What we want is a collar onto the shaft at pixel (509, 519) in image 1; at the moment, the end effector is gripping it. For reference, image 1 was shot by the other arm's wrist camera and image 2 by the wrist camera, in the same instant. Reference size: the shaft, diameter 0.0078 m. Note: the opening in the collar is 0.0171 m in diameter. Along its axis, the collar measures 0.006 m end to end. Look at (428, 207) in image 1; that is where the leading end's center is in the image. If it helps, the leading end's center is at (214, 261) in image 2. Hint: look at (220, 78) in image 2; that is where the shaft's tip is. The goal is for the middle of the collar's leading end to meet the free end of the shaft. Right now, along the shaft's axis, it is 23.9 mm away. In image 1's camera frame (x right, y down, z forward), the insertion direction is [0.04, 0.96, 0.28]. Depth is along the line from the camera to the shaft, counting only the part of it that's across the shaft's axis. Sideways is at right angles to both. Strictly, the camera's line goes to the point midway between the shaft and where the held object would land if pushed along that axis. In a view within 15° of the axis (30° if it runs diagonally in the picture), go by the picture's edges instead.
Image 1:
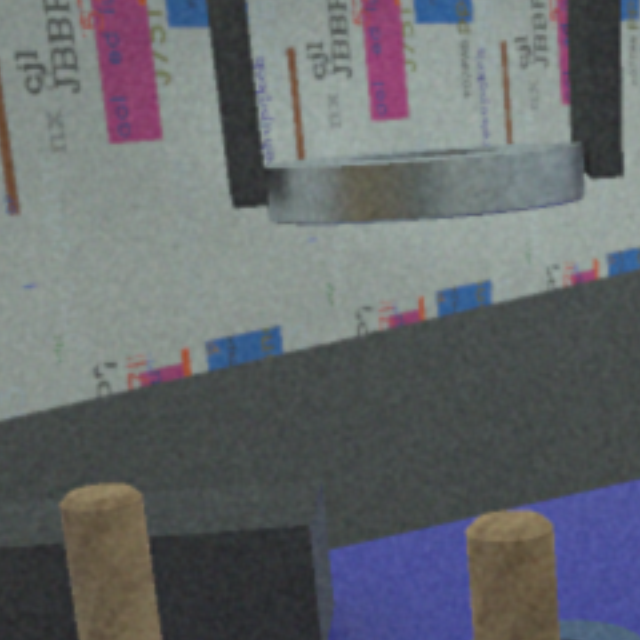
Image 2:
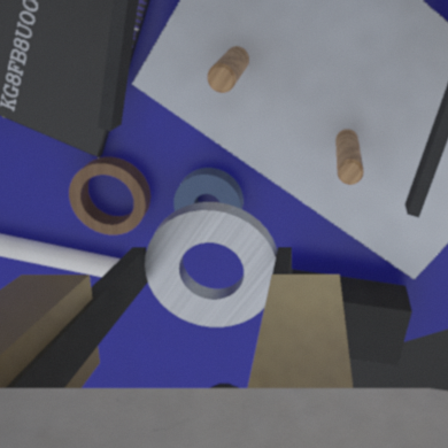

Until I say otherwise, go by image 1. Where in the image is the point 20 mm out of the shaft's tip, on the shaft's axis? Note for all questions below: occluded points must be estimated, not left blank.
(494, 294)
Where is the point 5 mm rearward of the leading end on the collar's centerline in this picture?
(424, 161)
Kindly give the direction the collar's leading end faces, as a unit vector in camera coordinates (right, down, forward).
[0.06, 0.96, 0.26]
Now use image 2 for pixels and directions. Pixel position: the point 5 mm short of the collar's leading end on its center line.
(212, 270)
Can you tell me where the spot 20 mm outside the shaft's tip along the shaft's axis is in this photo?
(208, 94)
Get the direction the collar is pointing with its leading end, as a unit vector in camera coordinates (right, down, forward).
[0.00, -0.48, 0.88]
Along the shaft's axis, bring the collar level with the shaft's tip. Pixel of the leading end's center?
(227, 226)
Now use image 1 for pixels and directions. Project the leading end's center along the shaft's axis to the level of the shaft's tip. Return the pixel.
(444, 419)
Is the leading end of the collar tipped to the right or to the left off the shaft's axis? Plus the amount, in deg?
right, 1°
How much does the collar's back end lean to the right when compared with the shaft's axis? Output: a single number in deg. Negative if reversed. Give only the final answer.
-1
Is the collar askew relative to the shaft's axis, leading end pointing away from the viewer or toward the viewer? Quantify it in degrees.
toward, 1°
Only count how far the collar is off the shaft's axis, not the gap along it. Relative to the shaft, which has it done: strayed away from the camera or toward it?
away
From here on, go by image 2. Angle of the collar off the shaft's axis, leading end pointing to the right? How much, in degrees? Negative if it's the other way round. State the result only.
-1
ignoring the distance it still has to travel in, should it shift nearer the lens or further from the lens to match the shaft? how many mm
nearer the lens, 38.7 mm
